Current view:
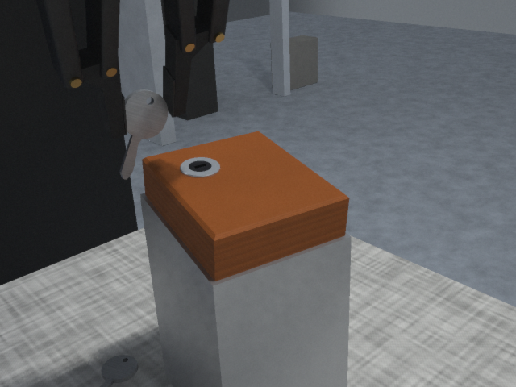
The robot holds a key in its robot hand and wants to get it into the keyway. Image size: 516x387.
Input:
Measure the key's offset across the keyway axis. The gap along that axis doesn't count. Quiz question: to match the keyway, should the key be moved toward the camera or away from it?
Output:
Away from it

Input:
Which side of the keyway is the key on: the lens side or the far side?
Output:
the lens side

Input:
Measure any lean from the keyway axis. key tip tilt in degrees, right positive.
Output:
-22

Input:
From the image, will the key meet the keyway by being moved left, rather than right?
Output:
No

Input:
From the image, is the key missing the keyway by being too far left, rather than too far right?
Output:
Yes

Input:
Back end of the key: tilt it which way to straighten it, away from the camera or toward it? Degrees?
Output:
Toward the camera, 18°
